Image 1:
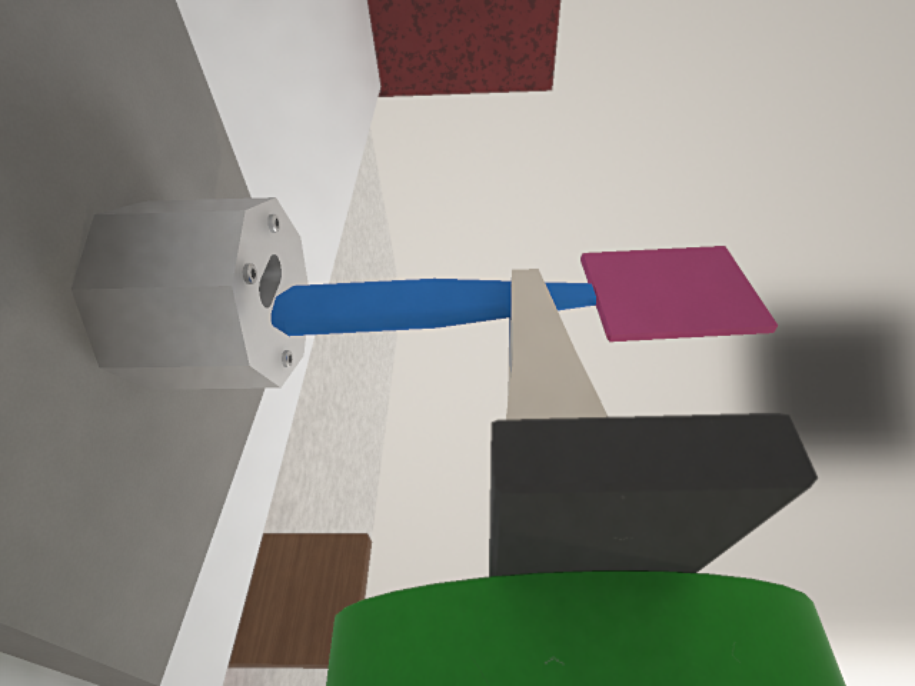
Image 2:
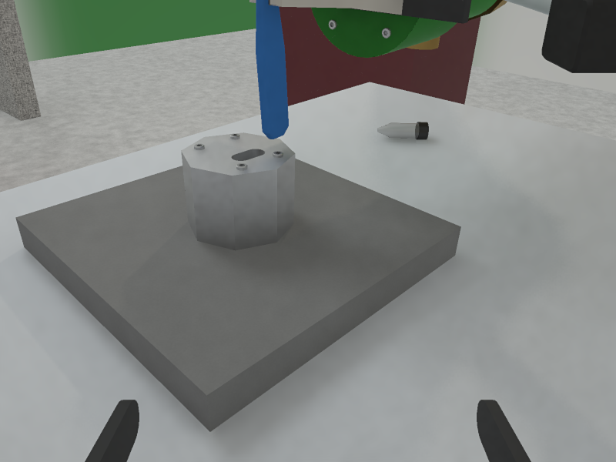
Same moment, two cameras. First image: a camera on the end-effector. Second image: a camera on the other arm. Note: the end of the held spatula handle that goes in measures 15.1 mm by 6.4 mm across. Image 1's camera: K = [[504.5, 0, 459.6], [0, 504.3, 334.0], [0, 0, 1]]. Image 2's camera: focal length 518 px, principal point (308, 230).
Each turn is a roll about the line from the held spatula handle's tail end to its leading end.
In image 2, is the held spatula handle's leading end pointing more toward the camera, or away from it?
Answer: away
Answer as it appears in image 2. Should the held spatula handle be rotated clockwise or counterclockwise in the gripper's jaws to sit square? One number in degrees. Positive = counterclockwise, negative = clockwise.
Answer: 4
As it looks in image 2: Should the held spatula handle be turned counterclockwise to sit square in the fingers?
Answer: yes
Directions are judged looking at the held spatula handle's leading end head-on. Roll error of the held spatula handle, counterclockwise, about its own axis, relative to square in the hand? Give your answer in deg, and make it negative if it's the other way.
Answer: 4
